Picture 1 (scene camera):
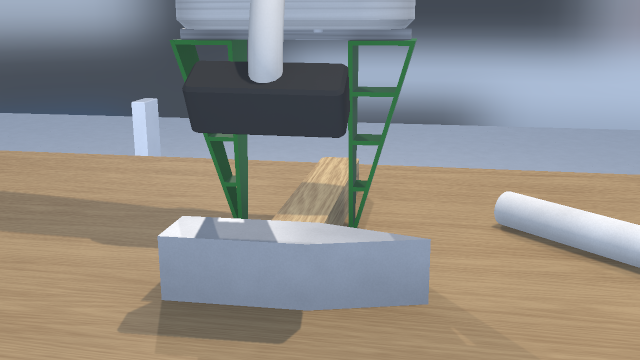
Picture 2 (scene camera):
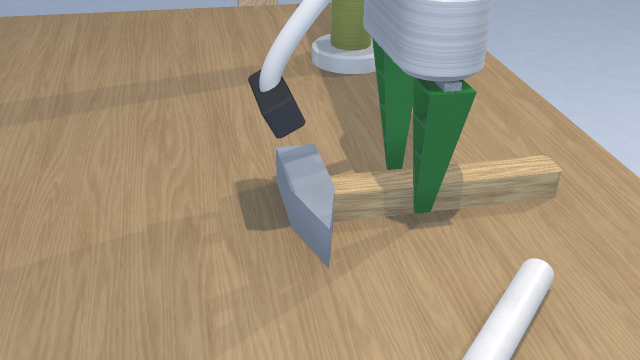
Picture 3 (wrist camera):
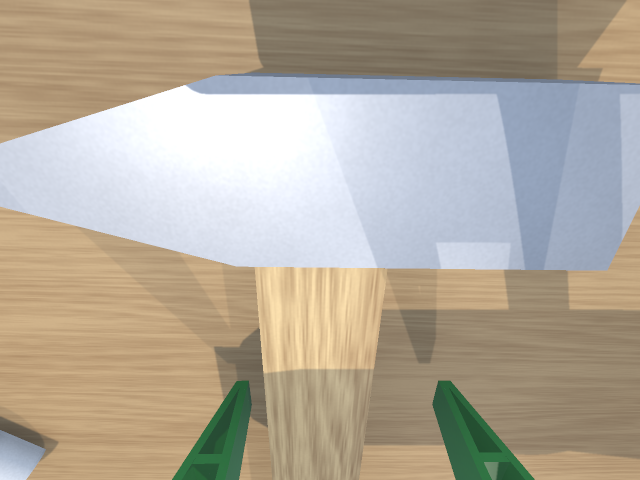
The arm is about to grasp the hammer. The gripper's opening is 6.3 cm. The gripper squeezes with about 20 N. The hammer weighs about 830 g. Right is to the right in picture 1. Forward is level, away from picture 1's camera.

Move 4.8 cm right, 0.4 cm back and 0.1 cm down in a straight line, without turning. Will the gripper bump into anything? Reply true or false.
true
